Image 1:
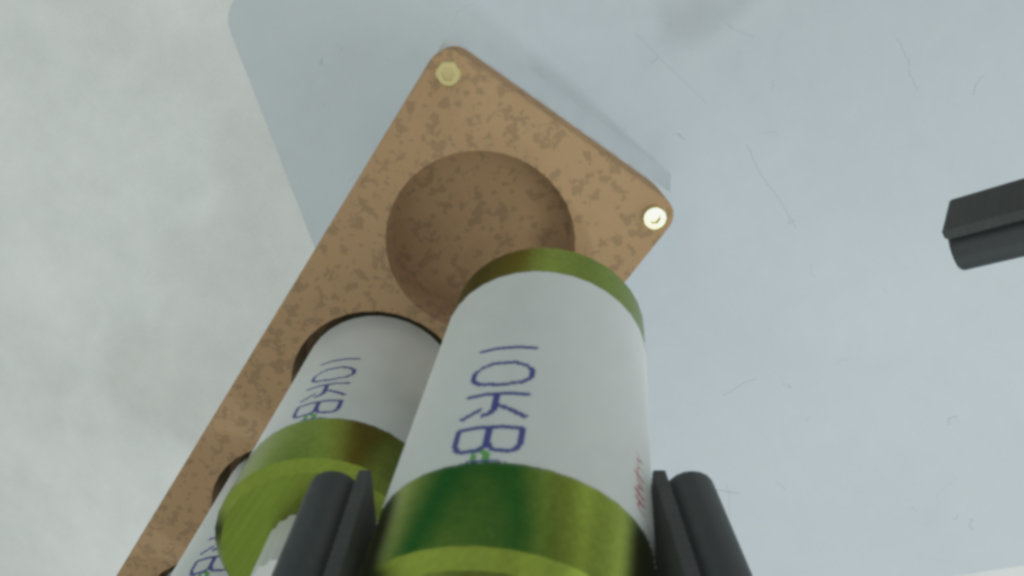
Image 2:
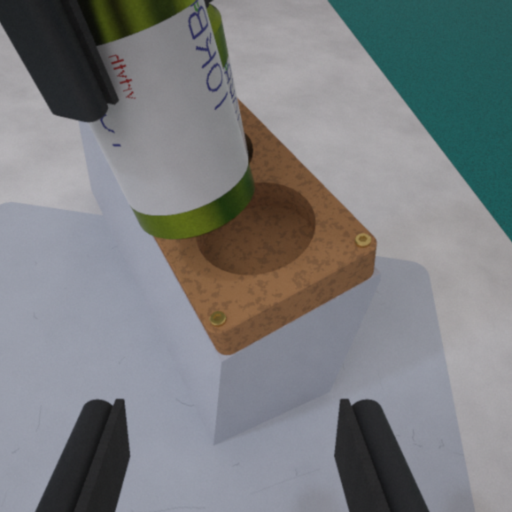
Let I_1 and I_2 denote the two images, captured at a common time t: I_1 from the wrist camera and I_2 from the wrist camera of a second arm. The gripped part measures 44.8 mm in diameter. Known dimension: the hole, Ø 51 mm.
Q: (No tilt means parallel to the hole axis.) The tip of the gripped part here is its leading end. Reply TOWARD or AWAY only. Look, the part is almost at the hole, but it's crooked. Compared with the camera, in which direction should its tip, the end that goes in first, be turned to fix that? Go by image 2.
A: AWAY
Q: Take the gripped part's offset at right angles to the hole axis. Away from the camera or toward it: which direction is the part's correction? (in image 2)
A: Away from the camera.
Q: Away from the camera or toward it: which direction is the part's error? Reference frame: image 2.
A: Toward the camera.
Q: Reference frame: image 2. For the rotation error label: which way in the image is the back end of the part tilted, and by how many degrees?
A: Left, 3°
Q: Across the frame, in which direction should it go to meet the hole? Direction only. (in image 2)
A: right
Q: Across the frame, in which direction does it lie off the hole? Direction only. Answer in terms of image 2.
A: left
